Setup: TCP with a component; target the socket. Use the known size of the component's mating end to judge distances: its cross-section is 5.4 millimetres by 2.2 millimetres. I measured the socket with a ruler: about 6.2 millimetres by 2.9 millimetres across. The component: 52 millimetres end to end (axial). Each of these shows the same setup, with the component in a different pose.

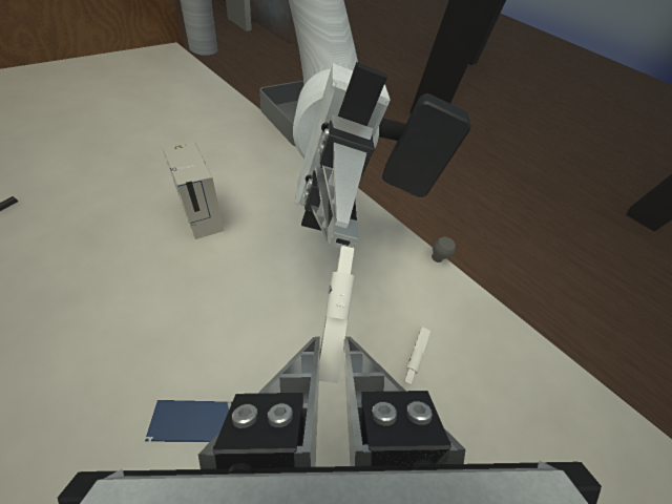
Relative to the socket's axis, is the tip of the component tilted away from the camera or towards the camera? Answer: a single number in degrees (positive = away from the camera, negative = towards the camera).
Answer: -31
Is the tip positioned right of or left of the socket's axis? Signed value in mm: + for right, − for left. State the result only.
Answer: 1.9
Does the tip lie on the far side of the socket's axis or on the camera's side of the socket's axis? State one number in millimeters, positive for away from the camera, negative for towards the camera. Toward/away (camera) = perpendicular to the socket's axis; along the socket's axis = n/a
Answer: -4.8
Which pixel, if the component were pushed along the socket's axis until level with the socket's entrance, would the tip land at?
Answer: (346, 234)
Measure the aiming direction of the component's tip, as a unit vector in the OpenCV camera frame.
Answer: [0.16, -0.96, 0.21]

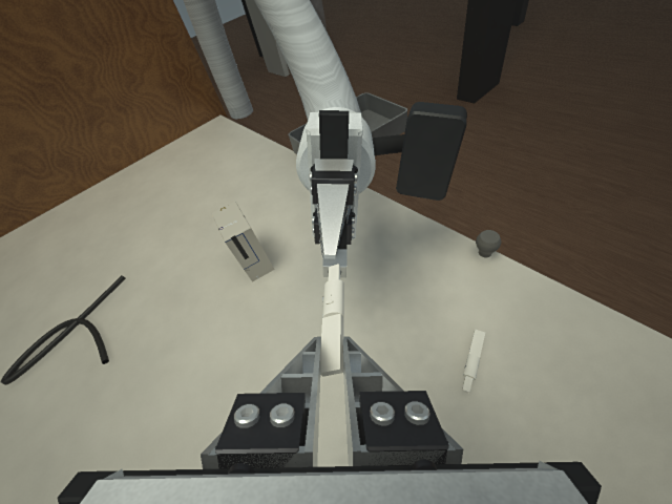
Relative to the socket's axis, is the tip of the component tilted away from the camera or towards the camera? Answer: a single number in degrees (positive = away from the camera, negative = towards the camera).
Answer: 0
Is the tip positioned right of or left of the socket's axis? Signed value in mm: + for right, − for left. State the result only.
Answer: -0.1
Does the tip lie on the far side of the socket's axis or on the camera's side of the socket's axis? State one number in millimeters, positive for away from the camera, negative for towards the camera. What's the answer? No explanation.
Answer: -4.1
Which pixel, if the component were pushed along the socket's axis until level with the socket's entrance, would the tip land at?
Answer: (334, 266)
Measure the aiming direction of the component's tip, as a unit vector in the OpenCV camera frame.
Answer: [0.02, -0.69, 0.72]

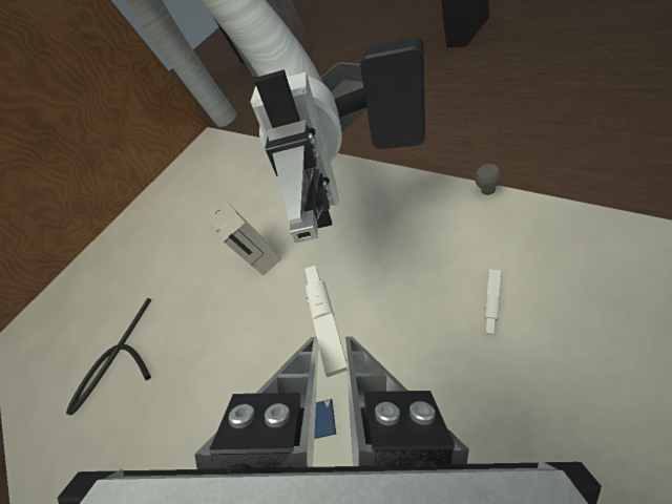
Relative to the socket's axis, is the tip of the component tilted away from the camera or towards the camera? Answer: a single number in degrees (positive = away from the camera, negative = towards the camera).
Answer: 2
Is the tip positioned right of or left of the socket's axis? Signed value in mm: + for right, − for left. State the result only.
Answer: 3.1
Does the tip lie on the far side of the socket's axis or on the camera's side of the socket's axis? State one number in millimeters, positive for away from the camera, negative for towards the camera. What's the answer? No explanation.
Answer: 10.8
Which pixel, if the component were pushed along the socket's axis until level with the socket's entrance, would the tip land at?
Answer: (310, 251)
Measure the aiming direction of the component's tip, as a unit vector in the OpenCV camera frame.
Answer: [-0.24, -0.67, 0.70]

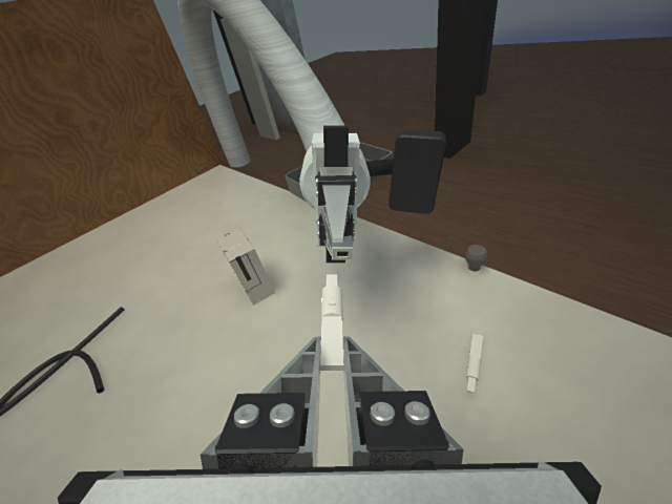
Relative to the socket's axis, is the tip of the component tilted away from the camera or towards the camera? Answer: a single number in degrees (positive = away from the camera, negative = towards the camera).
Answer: 0
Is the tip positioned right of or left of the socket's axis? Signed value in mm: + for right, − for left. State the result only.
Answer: -5.9
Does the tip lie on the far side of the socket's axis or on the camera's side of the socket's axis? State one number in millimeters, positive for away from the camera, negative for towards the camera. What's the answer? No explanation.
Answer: -0.2
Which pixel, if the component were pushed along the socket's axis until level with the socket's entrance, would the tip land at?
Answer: (331, 254)
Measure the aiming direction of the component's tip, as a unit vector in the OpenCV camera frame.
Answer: [-0.01, -0.56, 0.83]

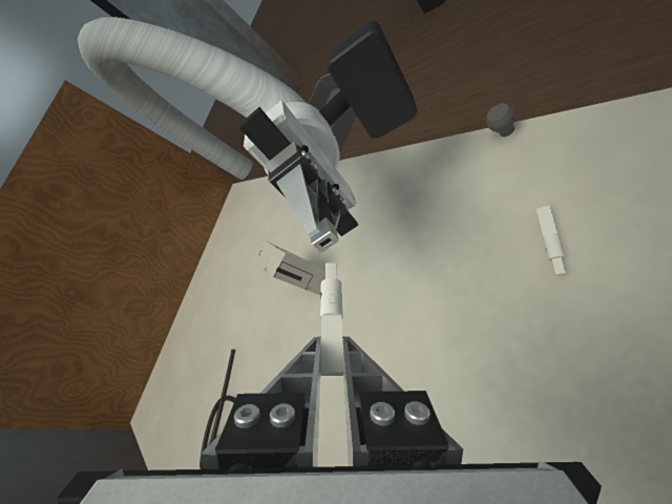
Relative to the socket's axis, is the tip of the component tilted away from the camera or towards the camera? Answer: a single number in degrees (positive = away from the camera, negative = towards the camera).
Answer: -4
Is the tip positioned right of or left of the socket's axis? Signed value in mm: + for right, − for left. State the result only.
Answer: 0.1
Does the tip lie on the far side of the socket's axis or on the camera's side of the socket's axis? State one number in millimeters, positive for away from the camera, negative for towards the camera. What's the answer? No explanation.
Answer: 3.3
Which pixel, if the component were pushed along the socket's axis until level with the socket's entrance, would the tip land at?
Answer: (326, 247)
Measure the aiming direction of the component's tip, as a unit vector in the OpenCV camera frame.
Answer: [-0.02, -0.72, 0.69]

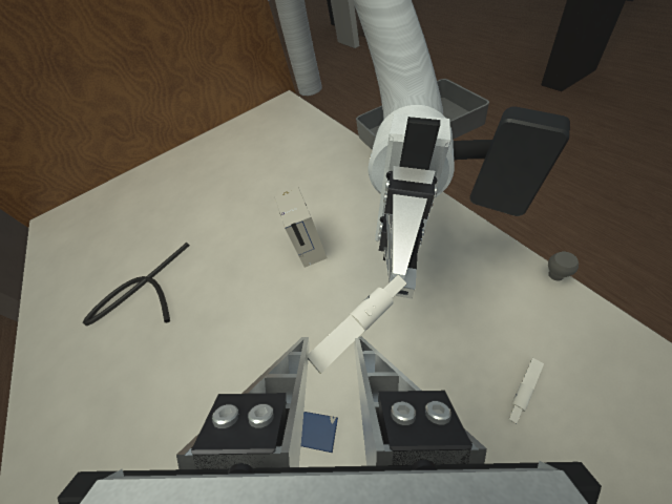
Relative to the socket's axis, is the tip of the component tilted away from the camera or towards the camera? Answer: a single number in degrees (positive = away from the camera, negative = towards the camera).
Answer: -1
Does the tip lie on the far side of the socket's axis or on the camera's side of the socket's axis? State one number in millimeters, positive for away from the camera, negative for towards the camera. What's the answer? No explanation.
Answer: -11.8
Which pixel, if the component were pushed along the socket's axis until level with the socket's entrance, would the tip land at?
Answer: (402, 276)
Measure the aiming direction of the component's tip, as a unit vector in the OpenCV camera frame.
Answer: [0.71, -0.56, 0.42]

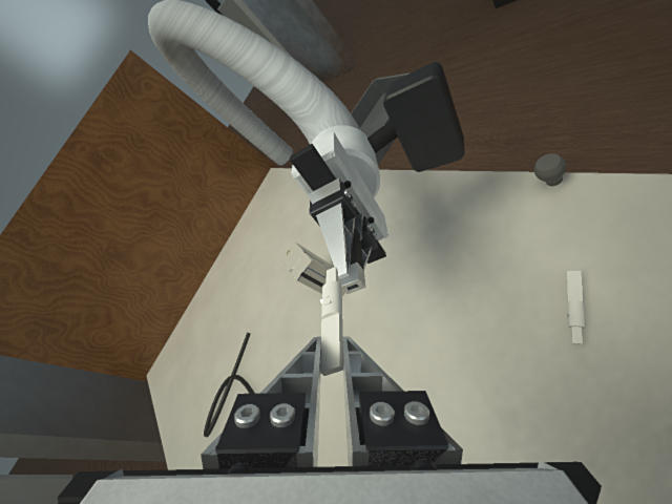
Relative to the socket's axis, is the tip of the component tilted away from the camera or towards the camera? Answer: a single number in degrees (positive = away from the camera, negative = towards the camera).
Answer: 5
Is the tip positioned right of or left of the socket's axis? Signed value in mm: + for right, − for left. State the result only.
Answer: -10.0
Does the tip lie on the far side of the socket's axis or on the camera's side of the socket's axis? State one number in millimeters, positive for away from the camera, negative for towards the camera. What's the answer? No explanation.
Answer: -17.7
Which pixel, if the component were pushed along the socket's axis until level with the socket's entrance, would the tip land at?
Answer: (332, 265)
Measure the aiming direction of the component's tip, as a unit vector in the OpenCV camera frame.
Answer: [-0.01, -0.64, 0.77]

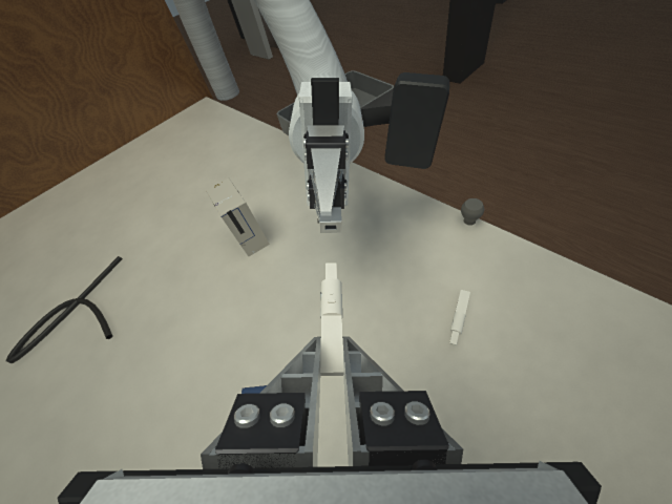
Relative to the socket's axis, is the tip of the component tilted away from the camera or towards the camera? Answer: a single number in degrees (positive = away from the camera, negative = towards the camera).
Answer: 0
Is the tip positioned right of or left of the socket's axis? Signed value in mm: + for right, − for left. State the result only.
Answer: 0.0
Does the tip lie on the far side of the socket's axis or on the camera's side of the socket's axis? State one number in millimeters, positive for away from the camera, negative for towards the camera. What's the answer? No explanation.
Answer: 0.0
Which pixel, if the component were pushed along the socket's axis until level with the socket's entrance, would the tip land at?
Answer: (330, 227)
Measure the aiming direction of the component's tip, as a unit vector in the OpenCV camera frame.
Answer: [-0.02, -0.72, 0.69]
